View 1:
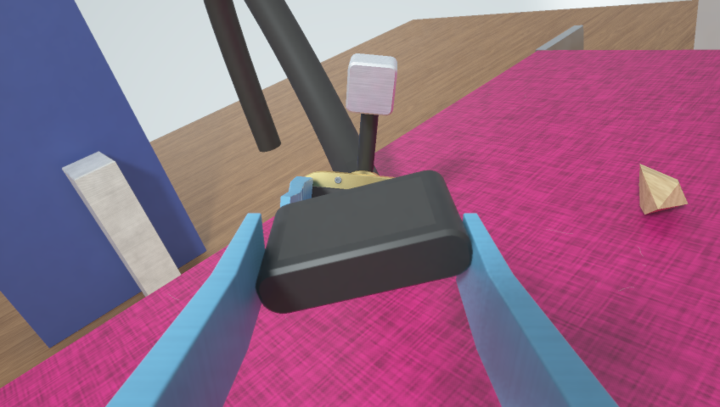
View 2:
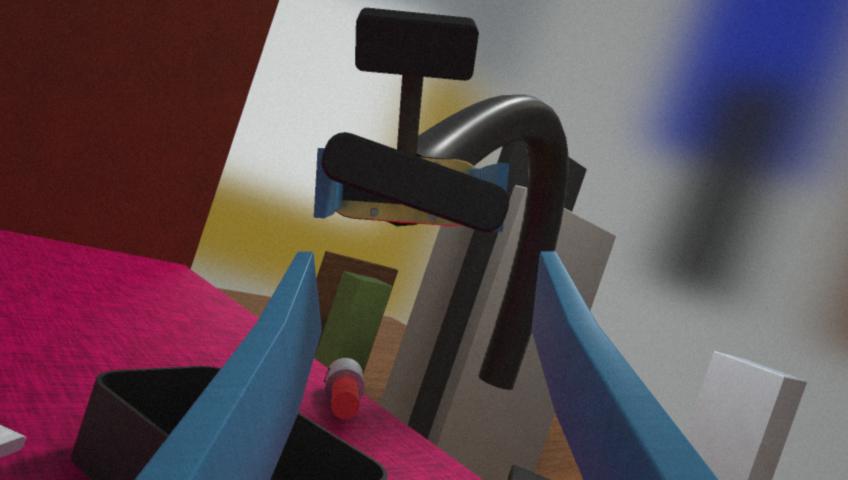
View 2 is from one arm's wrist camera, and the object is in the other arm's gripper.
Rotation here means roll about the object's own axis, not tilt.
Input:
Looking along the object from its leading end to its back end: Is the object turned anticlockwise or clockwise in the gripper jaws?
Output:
clockwise

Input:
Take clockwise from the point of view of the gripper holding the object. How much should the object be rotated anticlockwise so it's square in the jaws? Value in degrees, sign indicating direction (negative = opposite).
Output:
-15

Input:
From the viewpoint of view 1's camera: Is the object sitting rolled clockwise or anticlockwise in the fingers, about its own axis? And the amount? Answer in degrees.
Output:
15° anticlockwise

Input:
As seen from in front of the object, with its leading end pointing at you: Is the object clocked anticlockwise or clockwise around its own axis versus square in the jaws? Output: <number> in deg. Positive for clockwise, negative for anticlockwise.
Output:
15
